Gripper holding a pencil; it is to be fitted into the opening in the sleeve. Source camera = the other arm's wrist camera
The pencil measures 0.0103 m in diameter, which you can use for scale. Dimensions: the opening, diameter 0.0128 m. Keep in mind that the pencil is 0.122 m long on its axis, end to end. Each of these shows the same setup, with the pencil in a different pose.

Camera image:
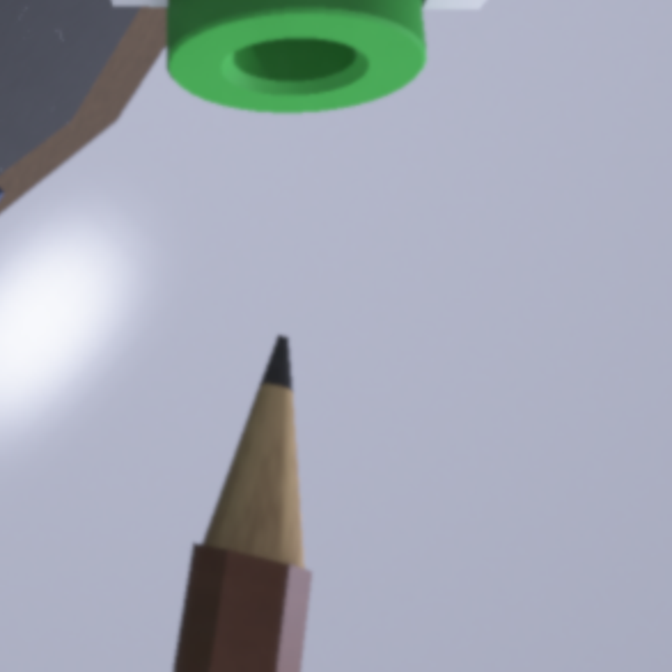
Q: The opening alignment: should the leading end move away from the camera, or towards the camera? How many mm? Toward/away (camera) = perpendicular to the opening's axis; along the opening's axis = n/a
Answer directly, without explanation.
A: 0 mm
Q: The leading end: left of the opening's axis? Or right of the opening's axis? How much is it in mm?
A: Left, 2 mm
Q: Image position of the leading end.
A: (283, 336)
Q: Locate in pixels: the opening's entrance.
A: (294, 68)
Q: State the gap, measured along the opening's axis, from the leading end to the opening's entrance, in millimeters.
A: 27 mm

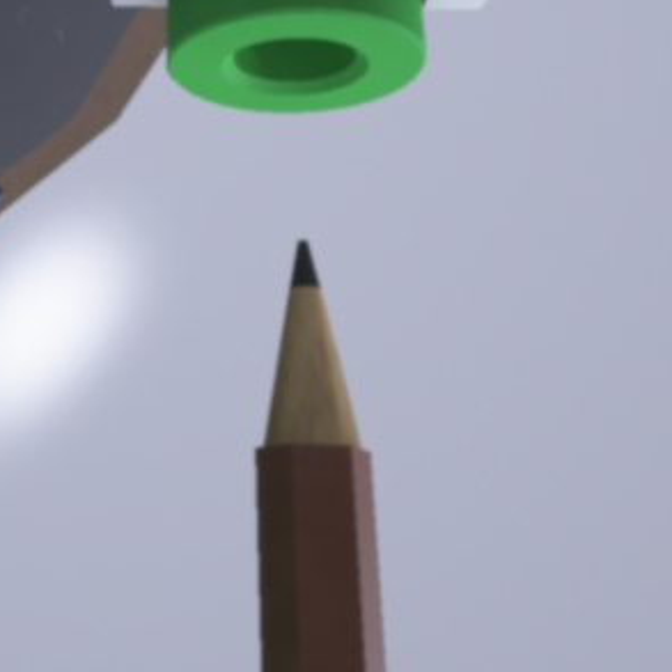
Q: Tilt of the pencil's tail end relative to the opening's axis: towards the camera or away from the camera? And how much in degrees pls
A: 0 deg
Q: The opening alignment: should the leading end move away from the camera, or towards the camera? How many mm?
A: 0 mm
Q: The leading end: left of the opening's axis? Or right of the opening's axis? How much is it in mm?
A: 0 mm
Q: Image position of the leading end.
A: (302, 241)
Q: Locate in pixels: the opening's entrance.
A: (294, 68)
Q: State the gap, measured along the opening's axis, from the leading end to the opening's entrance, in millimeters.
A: 18 mm

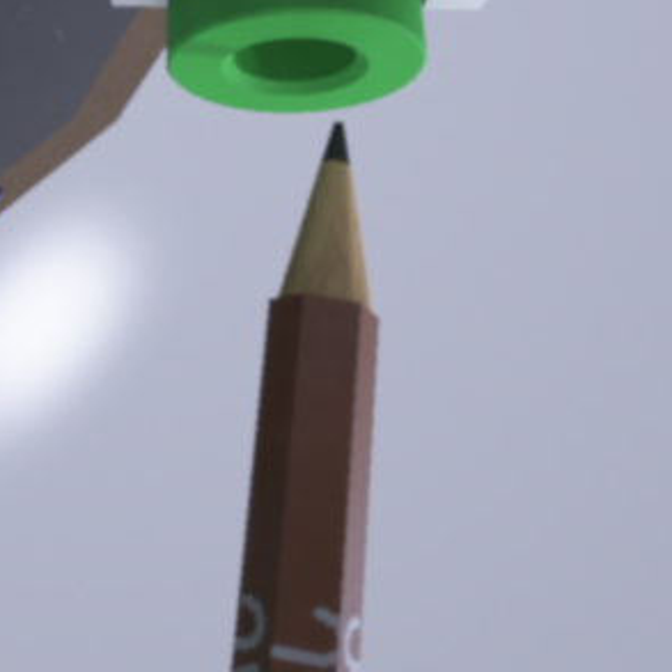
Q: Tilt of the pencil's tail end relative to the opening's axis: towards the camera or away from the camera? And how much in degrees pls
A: Towards, 2 deg
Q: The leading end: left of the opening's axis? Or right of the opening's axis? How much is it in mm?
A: Right, 4 mm
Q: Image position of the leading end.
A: (338, 123)
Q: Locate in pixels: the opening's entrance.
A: (294, 68)
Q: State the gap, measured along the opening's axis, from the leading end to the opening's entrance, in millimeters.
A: 6 mm

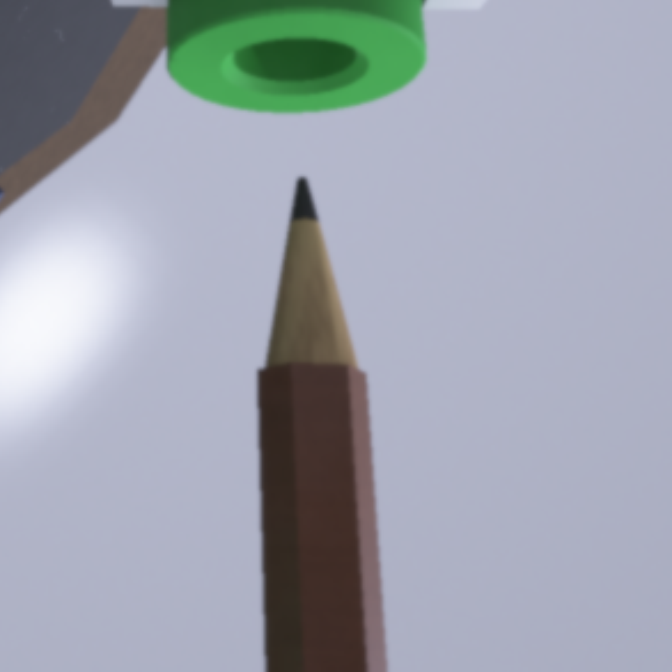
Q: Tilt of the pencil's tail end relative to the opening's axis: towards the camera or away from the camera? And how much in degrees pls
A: 0 deg
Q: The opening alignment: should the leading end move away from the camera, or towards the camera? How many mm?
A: Towards, 3 mm
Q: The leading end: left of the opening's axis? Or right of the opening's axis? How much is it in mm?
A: 0 mm
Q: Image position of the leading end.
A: (302, 178)
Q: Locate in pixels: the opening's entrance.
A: (294, 68)
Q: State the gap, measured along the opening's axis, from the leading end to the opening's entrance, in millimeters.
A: 11 mm
